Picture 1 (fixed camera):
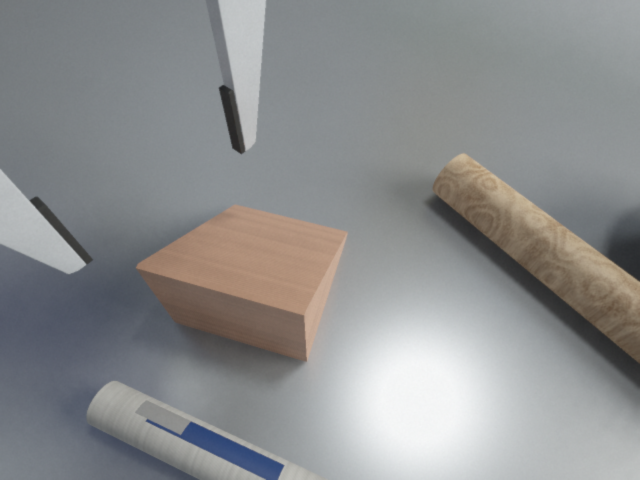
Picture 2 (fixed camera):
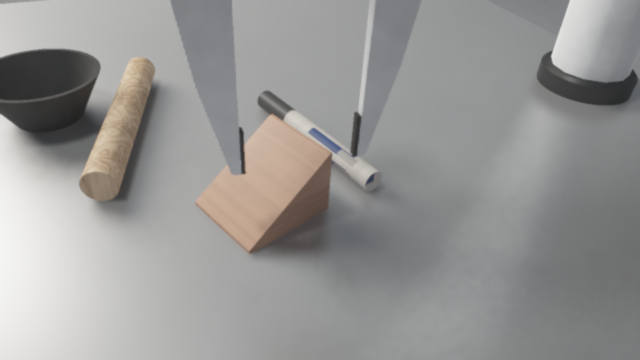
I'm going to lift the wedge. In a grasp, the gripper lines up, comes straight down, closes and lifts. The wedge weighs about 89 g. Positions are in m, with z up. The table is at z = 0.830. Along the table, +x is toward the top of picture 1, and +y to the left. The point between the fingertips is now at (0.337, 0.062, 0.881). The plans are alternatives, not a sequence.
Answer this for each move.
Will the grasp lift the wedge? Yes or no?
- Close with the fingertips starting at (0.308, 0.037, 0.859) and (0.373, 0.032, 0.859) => No
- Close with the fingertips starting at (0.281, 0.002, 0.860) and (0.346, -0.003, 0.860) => No
